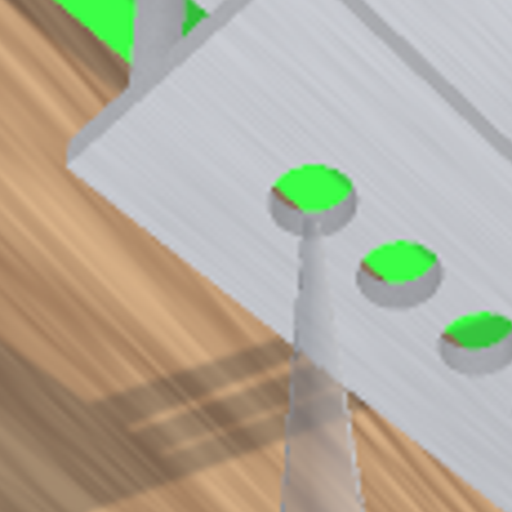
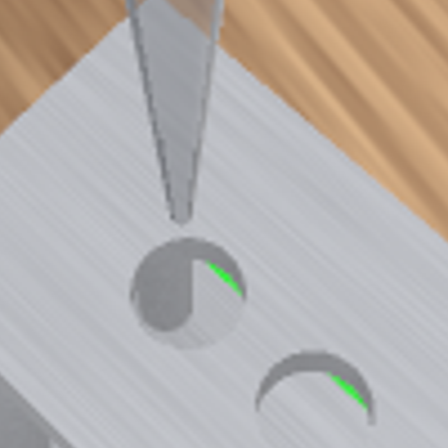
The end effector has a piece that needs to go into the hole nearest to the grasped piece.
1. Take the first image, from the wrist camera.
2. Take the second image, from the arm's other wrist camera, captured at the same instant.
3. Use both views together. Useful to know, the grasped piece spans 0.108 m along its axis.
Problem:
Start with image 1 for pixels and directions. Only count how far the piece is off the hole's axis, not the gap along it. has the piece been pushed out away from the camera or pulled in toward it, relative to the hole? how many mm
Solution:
pulled in toward the camera, 3 mm
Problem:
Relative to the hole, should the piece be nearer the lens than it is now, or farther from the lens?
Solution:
Farther
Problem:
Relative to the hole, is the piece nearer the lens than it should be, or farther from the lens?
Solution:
Nearer
